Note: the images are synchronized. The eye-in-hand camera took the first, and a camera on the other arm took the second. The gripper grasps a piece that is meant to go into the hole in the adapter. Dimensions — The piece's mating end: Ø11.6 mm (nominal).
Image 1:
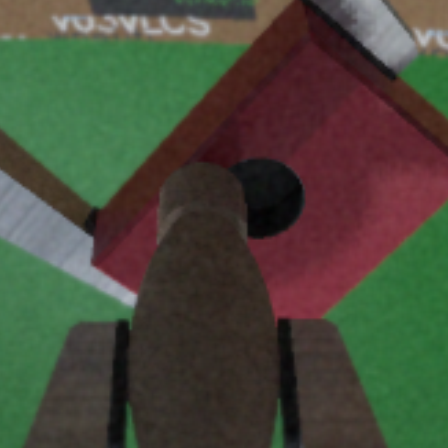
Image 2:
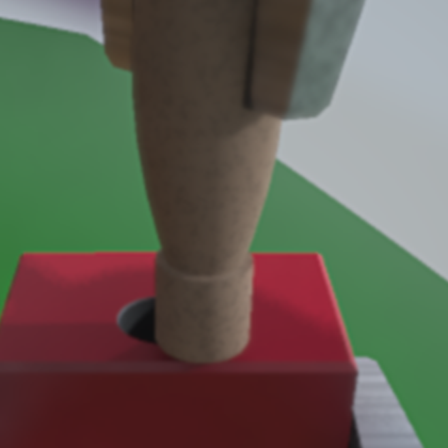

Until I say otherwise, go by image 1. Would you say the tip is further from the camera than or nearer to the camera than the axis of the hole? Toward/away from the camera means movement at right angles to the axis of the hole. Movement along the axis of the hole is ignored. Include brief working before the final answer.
Image 1: tip at (202, 198), hole at (259, 198)
Image 2: tip at (201, 338), hole at (165, 318)
Let g be the gap along the axis, d the offset away from image 1's camera, and s the offset to the right in image 1
s ≈ -7.8 mm
In image 1 it looks -0.9 mm out along the axis: 0.49 g + 0.87 d + 0.04 s = -0.9
In image 2 it looks -2.5 mm out along the axis: 0.86 g + 0.35 d + 0.37 s = -2.5
Solving: g = 0.9 mm, d = -1.2 mm
Final answer: Nearer
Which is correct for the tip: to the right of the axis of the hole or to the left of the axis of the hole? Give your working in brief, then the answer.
Tip at (202, 198), hole at (259, 198)
Gap along the axis ≈ 1.0 mm
Pushed straight in, it lands at (202, 194)
Its miss has a component of 57.0 px to the left
Scale that way ≈ 7.32 px/mm
Offset = 57.0 / 7.32 = 7.8 mm
Final answer: Left
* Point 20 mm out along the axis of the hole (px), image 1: (267, 278)
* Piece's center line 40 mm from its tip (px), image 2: (210, 16)
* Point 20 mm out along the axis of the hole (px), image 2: (165, 176)
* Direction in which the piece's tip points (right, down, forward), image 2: [-0.01, 0.84, 0.55]
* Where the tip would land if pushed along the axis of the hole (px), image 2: (201, 345)
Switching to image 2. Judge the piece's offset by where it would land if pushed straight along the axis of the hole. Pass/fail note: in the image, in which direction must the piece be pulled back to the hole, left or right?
Left
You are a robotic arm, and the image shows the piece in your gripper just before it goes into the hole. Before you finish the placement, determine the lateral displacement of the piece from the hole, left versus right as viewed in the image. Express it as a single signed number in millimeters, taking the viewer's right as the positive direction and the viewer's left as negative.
+4.6 mm
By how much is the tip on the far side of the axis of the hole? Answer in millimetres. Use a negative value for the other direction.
-6.4
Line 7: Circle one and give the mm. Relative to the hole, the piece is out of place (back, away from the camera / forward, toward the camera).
Forward, toward the camera, 6.4 mm
